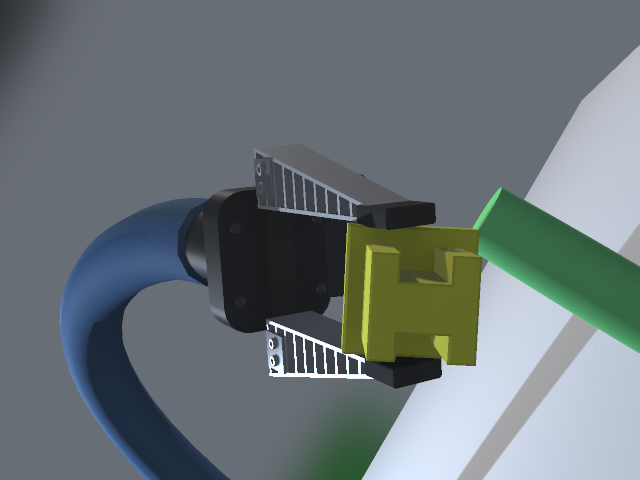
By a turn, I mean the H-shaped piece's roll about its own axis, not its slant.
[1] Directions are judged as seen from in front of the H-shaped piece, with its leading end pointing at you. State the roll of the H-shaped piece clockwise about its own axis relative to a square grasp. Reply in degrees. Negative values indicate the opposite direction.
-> 6
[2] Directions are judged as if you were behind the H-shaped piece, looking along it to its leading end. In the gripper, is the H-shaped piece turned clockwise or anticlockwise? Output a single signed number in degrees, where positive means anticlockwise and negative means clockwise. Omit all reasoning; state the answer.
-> 6
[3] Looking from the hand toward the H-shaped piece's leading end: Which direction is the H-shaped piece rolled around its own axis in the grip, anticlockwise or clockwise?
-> Anticlockwise
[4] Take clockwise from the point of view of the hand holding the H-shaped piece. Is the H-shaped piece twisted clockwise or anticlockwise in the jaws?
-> Anticlockwise
